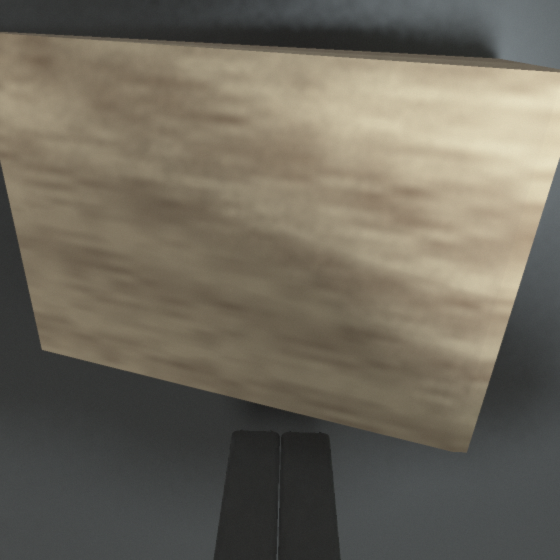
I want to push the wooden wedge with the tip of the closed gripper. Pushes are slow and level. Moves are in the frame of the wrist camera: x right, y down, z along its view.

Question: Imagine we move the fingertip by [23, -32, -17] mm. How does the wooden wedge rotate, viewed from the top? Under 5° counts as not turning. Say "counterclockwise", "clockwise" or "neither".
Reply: counterclockwise

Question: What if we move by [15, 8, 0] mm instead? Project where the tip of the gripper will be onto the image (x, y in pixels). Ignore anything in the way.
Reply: [363, 494]
